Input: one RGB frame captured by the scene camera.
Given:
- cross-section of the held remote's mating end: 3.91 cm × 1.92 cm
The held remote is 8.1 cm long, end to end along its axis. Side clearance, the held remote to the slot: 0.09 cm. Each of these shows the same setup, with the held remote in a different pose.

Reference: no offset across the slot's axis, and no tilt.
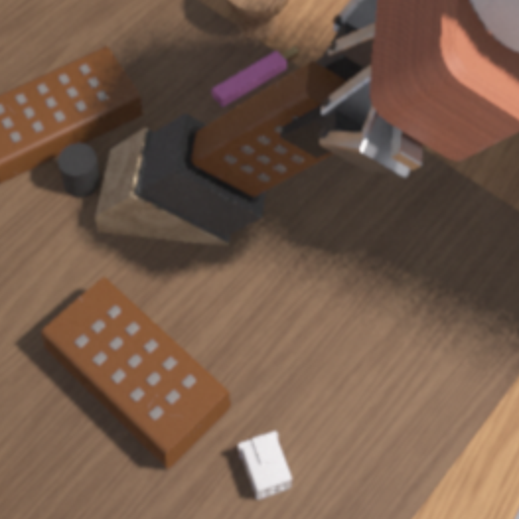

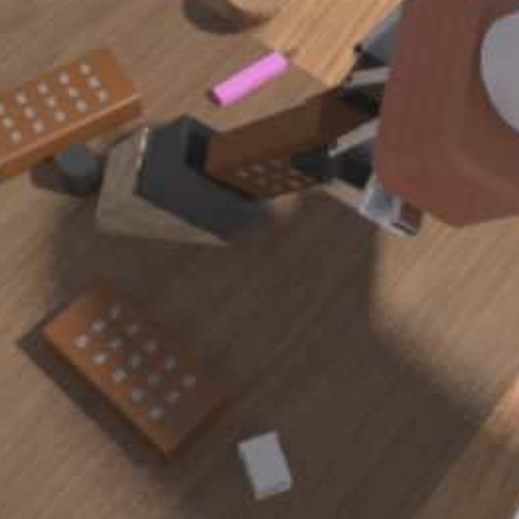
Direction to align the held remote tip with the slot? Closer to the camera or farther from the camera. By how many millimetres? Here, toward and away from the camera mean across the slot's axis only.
4 mm farther
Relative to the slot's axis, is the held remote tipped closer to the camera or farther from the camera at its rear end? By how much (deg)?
7.8 deg closer
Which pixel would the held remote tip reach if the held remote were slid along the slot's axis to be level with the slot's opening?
[224, 177]
